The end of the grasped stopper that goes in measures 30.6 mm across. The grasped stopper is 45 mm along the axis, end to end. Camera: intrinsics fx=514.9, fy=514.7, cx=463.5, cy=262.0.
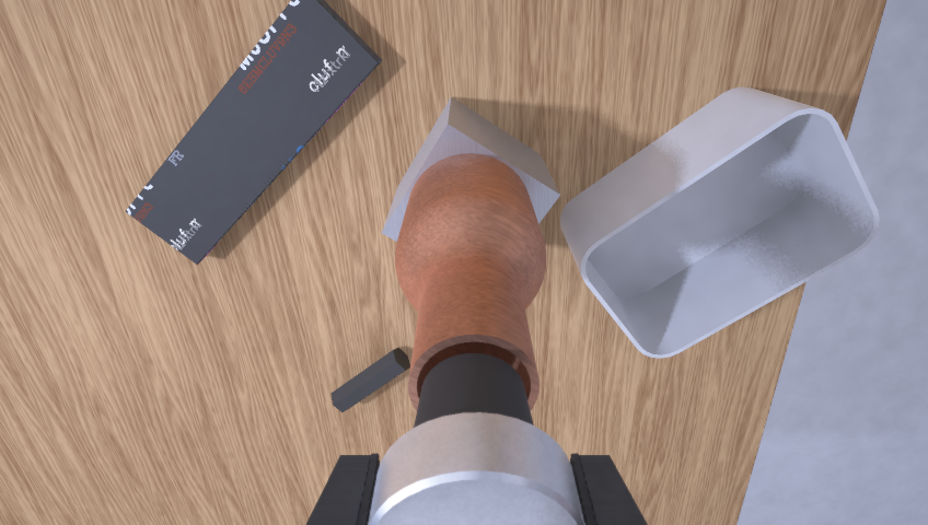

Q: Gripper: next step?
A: It's lined up and straight, so guide it straight in.
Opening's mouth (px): (473, 388)
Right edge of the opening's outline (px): (530, 387)
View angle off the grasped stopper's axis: 41.4°
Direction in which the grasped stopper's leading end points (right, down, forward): [0.00, -0.45, 0.89]
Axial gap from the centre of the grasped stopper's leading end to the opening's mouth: 2.8 mm
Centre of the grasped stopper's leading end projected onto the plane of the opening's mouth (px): (472, 388)
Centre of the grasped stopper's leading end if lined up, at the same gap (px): (473, 395)
